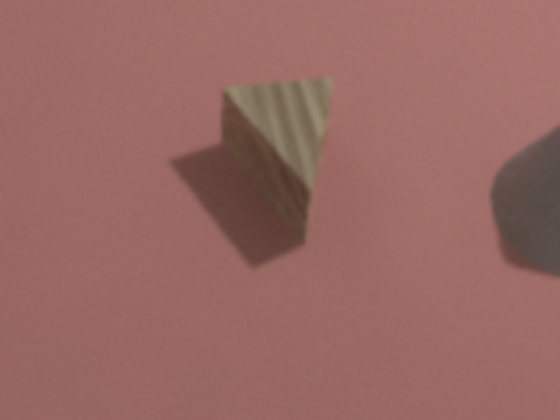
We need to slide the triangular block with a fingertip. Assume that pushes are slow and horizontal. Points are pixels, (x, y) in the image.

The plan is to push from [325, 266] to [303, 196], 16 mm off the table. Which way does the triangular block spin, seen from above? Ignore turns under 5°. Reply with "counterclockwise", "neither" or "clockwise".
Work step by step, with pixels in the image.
In the image, it goes mostly up.
The center of mass is at [286, 144]. Projected to the push's height, it's at [286, 138].
The push's line passes through the center of mass.
Pushing up, through the center of mass, slides it with almost no turn.
Answer: neither
